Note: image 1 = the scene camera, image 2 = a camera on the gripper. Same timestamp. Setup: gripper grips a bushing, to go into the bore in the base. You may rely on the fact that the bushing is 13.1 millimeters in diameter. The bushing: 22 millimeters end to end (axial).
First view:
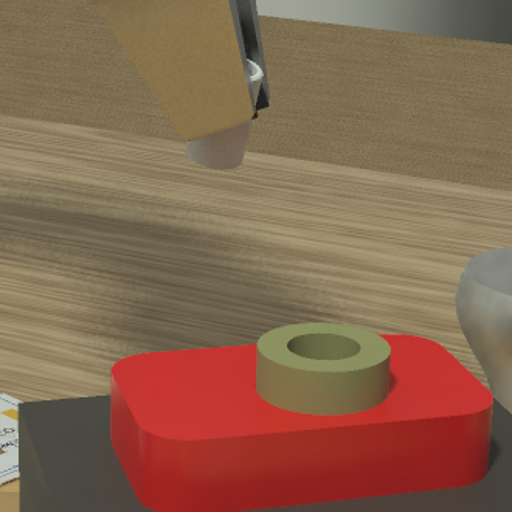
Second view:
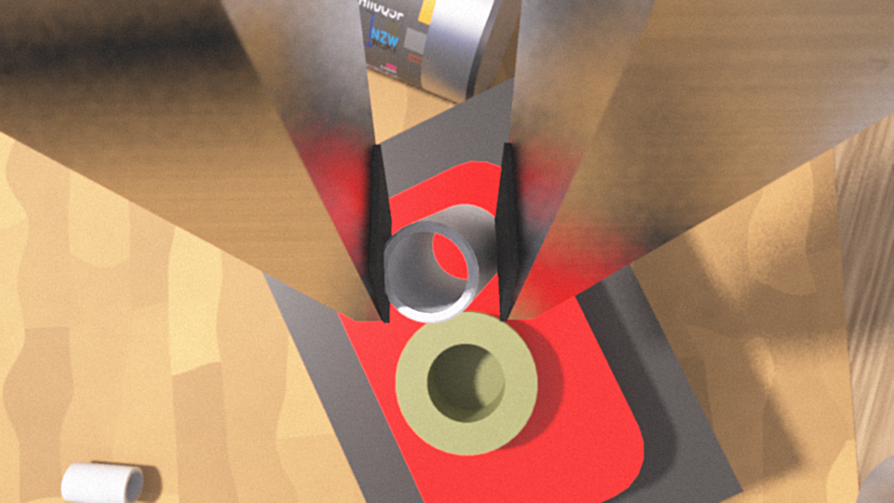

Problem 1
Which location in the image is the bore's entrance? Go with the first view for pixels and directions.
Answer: (323, 346)
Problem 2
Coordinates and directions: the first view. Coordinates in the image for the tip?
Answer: (213, 155)
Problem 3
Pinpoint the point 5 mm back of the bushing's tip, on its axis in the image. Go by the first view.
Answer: (218, 135)
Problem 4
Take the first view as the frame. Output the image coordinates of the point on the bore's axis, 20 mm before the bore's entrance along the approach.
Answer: (327, 264)
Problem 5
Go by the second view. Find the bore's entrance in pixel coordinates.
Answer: (465, 383)
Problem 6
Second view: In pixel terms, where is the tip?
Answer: (465, 246)
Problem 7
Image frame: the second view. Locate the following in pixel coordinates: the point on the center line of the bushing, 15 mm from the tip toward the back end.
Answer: (441, 263)
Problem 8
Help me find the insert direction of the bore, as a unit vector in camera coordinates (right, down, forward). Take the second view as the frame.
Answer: [0.07, 0.05, 1.00]
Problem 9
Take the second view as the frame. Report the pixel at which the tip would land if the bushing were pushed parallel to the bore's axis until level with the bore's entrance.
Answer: (474, 258)
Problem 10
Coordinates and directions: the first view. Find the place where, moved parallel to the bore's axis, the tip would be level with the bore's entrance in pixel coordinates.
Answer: (210, 333)
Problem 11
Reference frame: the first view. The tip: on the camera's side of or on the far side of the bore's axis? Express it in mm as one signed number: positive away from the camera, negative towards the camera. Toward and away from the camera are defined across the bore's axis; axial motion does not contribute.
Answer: 5.9
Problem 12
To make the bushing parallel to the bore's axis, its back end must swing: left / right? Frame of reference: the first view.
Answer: left
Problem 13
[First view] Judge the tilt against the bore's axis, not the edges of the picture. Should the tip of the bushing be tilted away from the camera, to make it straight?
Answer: No
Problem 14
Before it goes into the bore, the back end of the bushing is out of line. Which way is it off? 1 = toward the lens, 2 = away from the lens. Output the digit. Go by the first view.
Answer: 1
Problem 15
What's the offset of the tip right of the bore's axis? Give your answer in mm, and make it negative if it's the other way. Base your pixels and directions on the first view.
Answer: -26.4
